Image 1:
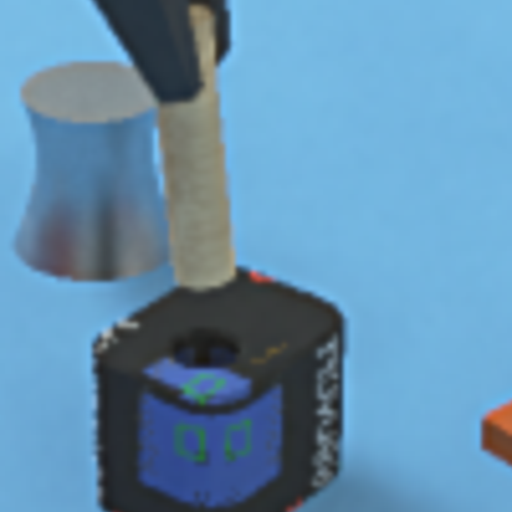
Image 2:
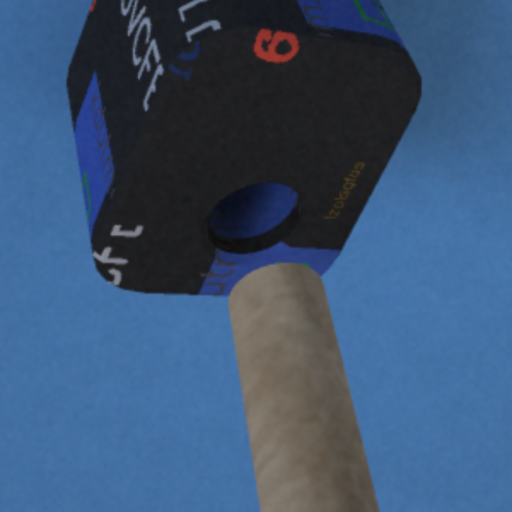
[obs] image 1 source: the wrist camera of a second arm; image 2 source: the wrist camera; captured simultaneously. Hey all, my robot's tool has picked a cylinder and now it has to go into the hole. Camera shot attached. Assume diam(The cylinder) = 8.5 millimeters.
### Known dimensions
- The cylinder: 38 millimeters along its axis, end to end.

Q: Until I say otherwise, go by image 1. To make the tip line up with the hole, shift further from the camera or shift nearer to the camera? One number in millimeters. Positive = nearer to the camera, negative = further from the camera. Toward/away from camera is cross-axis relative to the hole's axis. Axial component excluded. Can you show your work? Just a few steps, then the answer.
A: Image 1: tip at [205, 273], hole at [205, 348]
Image 2: tip at [276, 296], hole at [256, 224]
Let g be the gap along the axis, d the offset away from image 1's camera, and s the offset to the right in image 1
s ≈ 0.0 mm
In image 1 it looks 10.2 mm out along the axis: 0.85 g + 0.53 d = 10.2
In image 2 it looks 6.3 mm out along the axis: 0.76 g - 0.65 d - 0.07 s = 6.3
Solving: g = 10.4 mm, d = 2.5 mm
Answer: 2.5

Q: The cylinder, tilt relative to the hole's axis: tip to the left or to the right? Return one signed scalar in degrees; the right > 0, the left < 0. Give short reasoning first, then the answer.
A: Tip at [205, 273]
20 mm back along its center line: [191, 141]
If it were straight, that would be at [204, 142]
The difference has a component of 13.4 px to the left
At about 7.62 px/mm, that's 13.4 / 7.62 = 1.8 mm
Its tail end leans asin(1.8 / 20) = 5° that way, so its tip points to the right
Answer: 5

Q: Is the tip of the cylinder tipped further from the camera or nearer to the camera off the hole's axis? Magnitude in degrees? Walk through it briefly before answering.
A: If it were straight, the cylinder would be seen about 60° from end-on
It's seen about 61° from end-on
Its tail end leans 61 - 60 = 1° further from the camera, so its tip points nearer to the camera
Answer: nearer, 1°
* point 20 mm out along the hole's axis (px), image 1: [204, 221]
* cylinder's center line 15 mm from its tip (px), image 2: [309, 458]
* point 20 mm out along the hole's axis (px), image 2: [315, 407]
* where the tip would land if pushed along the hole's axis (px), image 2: [248, 207]
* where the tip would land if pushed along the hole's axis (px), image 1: [205, 338]

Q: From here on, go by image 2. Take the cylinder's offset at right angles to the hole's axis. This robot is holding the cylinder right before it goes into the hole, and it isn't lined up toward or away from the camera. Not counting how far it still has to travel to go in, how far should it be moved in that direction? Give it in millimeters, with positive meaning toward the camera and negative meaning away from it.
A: -2.6 mm

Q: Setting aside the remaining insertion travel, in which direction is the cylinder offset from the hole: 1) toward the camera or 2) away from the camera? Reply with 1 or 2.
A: 1
